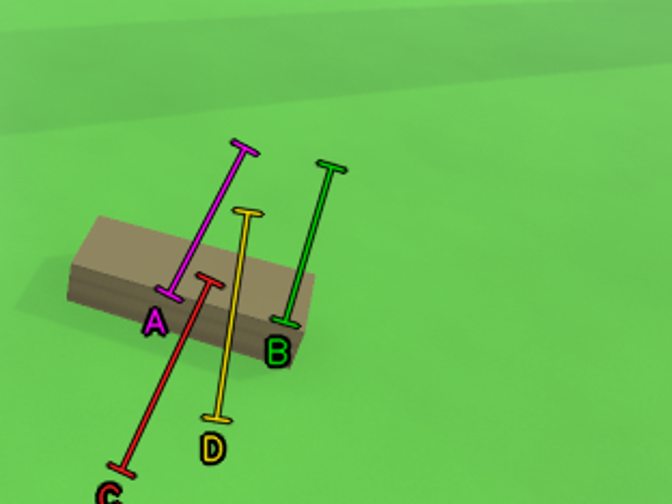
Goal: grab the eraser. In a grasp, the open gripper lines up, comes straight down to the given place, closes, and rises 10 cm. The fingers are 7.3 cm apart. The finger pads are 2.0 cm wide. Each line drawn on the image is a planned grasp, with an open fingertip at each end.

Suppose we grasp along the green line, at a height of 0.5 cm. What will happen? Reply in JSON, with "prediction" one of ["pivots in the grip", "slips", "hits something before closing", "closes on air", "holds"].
{"prediction": "hits something before closing"}
